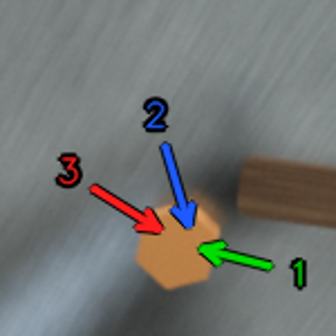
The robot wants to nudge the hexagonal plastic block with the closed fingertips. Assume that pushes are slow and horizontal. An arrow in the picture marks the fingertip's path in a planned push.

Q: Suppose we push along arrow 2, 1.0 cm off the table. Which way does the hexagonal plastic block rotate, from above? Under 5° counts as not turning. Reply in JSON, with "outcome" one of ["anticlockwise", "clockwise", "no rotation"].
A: {"outcome": "clockwise"}
